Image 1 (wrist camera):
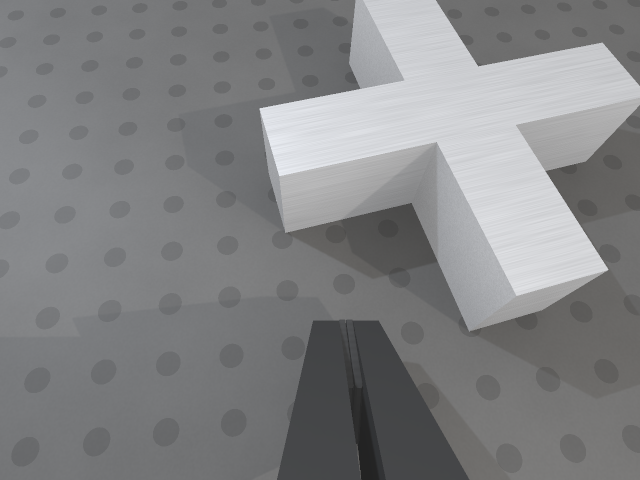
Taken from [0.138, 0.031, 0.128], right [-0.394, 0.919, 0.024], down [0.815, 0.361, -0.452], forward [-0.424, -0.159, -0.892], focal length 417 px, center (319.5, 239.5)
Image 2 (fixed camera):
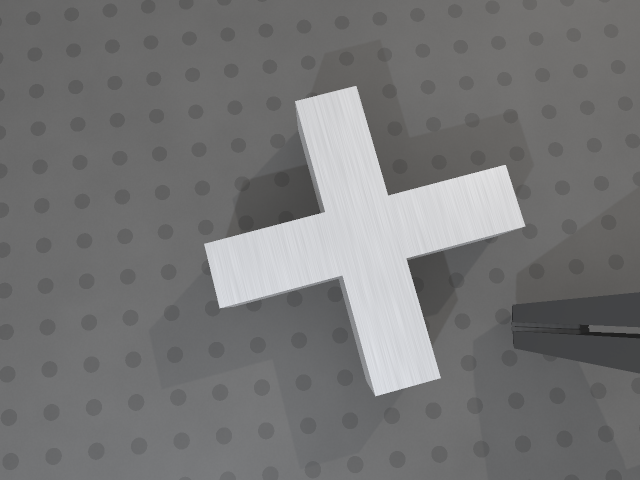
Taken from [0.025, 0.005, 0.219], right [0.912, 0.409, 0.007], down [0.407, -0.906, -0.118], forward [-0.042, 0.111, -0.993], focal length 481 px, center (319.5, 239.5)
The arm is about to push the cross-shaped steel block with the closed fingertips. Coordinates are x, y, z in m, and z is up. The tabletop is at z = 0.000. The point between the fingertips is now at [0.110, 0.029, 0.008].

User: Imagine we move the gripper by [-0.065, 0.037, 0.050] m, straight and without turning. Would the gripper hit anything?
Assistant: Yes

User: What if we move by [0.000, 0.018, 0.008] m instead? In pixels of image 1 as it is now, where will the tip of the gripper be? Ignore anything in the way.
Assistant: [412, 365]
